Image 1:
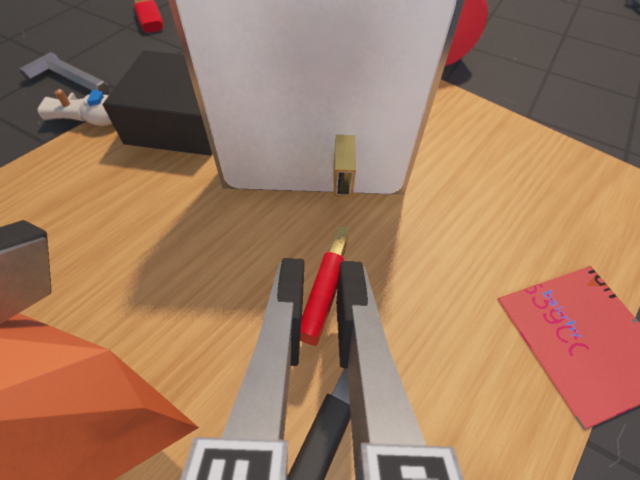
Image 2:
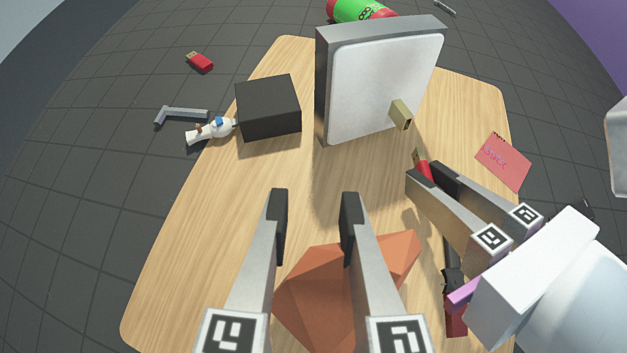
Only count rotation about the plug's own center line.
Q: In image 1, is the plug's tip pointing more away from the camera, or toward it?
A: away
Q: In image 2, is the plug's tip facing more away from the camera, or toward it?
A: away
